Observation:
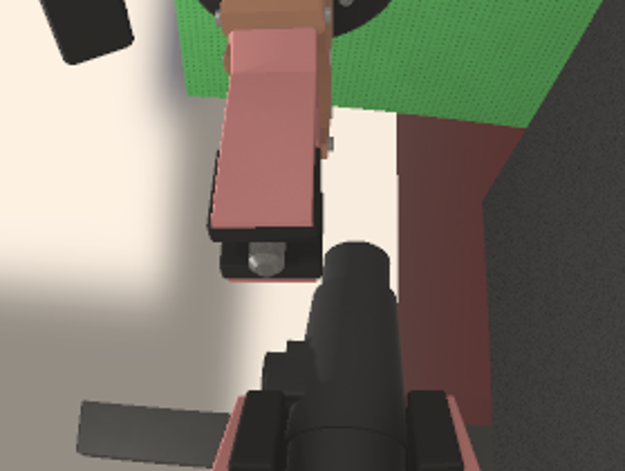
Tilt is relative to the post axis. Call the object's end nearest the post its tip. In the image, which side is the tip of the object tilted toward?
Right
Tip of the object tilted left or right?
Right
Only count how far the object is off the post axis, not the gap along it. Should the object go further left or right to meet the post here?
left
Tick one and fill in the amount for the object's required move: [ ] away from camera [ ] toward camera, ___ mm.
Away from camera, 8.4 mm
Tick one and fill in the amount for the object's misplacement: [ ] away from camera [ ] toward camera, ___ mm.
Toward camera, 8.4 mm
